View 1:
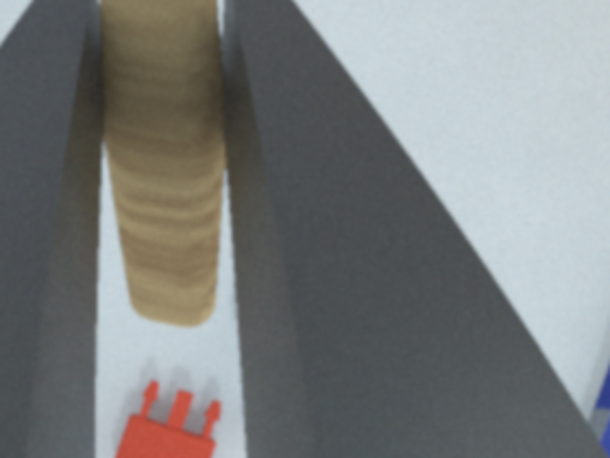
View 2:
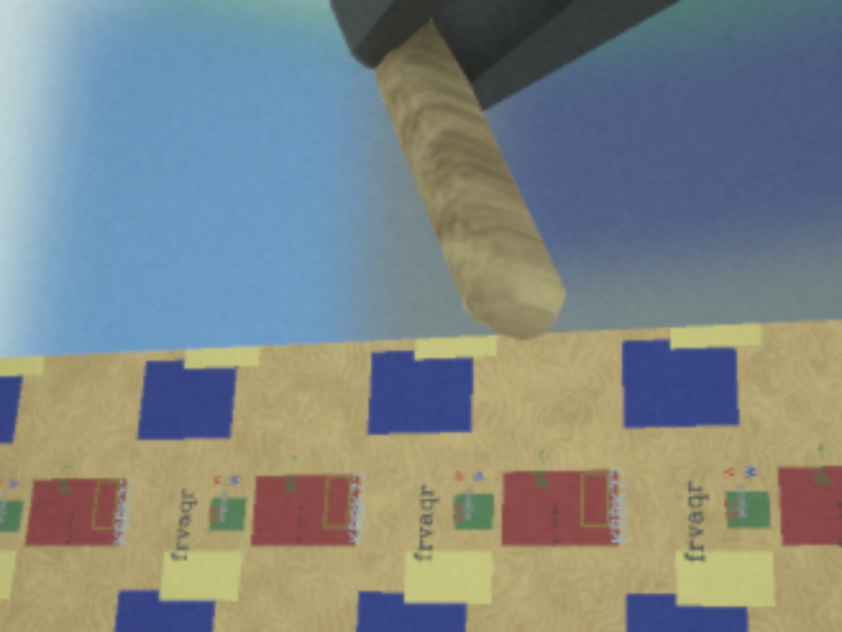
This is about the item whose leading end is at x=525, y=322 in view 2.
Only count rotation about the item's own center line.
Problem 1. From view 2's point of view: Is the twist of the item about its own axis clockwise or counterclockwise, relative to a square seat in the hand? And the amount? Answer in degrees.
Counterclockwise, 16 degrees
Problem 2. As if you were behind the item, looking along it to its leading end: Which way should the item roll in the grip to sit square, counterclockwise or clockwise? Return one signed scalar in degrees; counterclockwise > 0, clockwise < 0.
+16
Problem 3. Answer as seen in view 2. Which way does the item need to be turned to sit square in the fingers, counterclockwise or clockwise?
Clockwise
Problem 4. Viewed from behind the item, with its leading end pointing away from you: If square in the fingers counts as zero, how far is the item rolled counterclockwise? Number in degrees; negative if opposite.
-16
